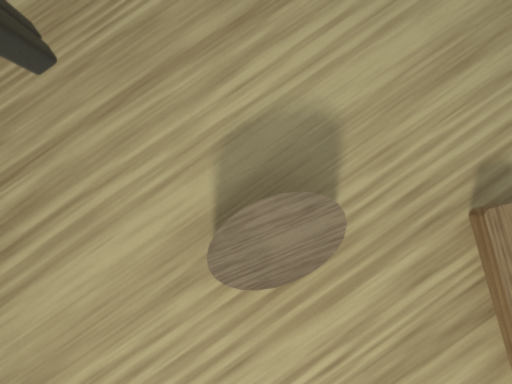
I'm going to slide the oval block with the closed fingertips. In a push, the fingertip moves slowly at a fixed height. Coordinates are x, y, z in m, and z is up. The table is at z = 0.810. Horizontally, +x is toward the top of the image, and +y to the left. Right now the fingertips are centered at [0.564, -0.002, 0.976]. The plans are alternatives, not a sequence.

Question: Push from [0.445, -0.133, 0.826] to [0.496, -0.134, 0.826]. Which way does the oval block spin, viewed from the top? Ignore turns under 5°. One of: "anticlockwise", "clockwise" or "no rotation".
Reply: anticlockwise

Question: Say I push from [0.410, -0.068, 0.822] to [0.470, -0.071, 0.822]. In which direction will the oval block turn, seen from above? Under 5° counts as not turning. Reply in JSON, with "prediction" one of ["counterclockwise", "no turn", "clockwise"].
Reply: {"prediction": "clockwise"}

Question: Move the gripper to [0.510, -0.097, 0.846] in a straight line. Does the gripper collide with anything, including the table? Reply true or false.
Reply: true

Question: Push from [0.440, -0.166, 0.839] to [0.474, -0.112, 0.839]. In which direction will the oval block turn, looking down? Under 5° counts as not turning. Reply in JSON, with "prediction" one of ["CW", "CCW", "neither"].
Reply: {"prediction": "neither"}

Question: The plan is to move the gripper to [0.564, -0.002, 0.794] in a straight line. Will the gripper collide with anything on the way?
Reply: Yes

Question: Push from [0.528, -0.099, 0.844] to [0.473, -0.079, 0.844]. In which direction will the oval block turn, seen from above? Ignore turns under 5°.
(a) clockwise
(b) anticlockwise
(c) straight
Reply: b

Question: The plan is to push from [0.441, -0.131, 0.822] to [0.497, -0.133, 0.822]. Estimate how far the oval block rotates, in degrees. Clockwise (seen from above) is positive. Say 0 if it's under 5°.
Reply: -36

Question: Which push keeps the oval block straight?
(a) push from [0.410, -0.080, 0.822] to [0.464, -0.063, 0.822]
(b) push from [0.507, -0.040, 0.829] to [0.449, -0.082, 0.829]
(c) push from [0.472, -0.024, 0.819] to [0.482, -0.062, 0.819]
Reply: (c)
